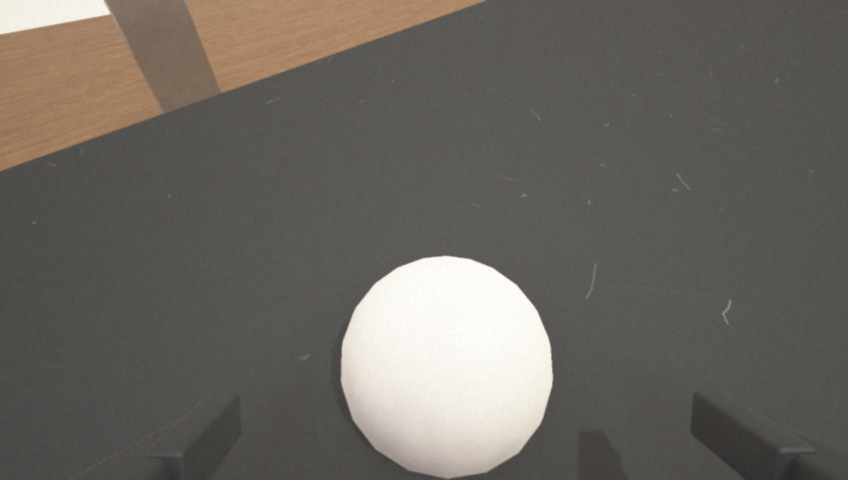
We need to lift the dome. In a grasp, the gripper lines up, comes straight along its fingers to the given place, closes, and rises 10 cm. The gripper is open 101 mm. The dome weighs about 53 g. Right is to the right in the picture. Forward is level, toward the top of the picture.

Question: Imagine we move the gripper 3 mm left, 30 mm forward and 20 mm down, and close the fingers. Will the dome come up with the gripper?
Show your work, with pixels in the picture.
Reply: Open fingertips: (287, 337) and (600, 337)
Their height above the table: 12 mm
Way in: clear.
The fingers overlap it by 28 mm from their tips.
Width at the pads: 66 mm
Once gripped, the pads press on it about 15° from head-on.
Weight: about 53 g
Center of mass: (446, 339)
The pads can hold that.
Answer: Yes.

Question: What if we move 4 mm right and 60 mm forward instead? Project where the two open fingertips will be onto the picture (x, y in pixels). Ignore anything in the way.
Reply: (316, 228) and (610, 229)

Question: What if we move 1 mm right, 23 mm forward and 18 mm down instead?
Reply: (293, 356) and (623, 355)
